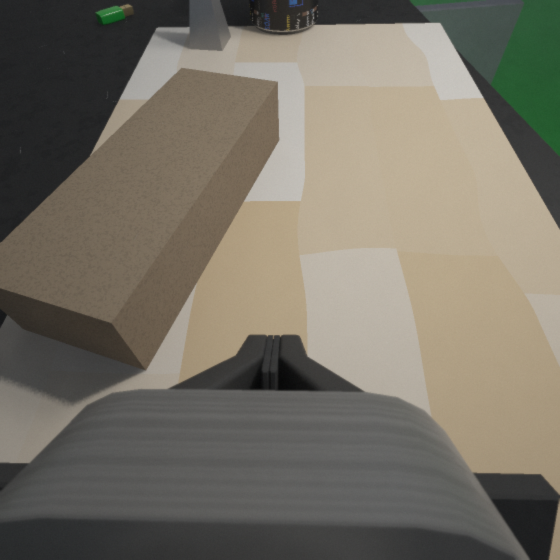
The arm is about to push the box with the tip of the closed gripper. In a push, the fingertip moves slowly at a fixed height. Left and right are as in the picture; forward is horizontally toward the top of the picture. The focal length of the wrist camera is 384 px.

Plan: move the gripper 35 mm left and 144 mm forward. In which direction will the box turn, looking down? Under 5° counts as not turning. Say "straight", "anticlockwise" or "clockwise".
anticlockwise

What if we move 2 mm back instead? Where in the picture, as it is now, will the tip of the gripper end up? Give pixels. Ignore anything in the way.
(274, 369)

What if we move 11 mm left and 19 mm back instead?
(237, 420)

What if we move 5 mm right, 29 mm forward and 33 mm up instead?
(286, 234)

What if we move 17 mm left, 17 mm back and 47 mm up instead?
(186, 343)

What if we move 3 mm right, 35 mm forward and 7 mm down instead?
(281, 291)

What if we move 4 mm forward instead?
(274, 354)

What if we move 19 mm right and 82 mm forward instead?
(316, 200)
